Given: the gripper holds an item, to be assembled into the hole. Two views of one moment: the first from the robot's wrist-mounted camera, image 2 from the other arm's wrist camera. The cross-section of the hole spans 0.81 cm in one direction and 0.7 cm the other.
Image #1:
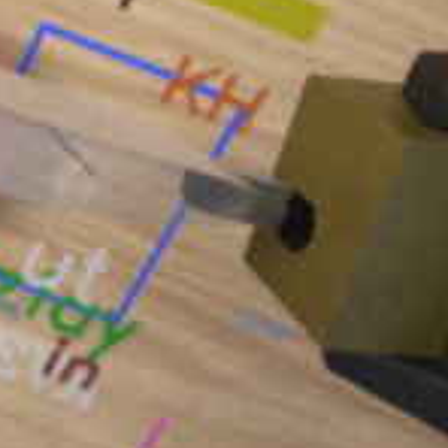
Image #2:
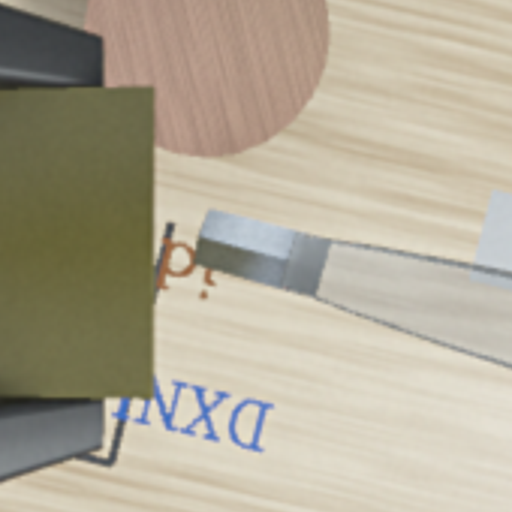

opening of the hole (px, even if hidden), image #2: [152, 209]
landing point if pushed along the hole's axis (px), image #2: [152, 237]
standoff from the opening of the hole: 5.2 mm
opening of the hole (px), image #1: [295, 222]
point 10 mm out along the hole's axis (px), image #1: [223, 216]
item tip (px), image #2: [203, 237]
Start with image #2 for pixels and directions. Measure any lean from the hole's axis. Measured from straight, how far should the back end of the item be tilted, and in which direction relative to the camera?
15.0°, away from the camera
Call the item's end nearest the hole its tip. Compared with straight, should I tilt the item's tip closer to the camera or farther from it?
Closer to the camera.
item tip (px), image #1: [267, 202]
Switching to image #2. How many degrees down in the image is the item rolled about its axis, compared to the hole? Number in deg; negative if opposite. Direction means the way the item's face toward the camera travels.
-0.8
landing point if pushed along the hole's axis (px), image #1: [305, 205]
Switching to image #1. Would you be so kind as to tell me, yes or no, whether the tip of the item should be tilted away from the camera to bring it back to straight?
No
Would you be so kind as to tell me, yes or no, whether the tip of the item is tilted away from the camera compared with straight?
Yes
